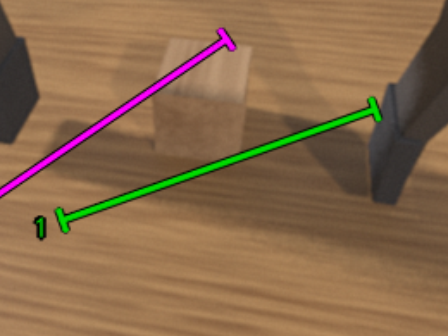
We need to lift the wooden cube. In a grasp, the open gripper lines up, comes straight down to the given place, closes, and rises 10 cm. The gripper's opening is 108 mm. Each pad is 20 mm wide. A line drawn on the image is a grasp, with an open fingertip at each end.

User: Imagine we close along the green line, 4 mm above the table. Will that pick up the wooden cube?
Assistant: No
